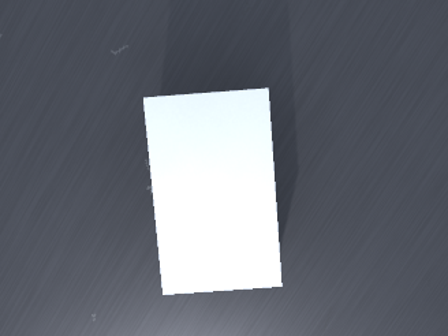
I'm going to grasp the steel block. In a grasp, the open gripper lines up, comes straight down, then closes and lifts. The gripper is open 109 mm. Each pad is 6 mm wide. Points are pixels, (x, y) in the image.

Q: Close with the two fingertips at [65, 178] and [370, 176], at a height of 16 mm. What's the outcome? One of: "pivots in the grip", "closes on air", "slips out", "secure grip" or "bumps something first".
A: secure grip
